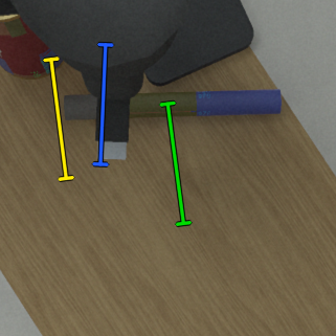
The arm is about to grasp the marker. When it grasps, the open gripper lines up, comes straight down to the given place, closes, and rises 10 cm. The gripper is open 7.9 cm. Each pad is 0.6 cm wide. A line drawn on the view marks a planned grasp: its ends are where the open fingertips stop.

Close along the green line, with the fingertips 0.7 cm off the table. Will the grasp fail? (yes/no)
yes
